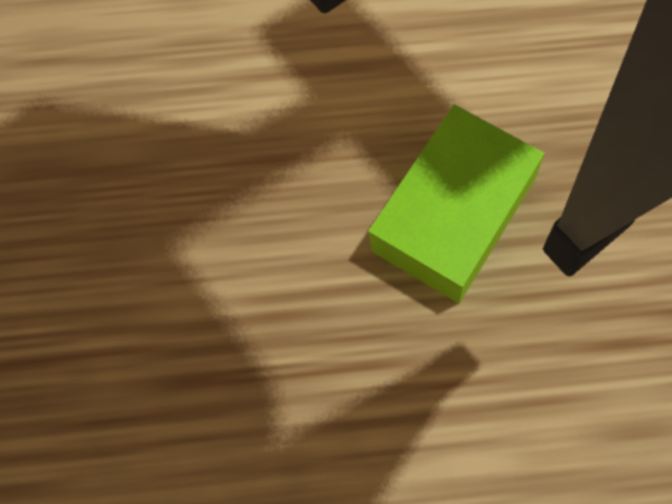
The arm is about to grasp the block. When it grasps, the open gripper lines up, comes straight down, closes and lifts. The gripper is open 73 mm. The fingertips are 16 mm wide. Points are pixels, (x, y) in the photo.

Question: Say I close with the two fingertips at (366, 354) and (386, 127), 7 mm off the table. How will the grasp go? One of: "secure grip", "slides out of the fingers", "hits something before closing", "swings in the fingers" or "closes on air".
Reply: slides out of the fingers
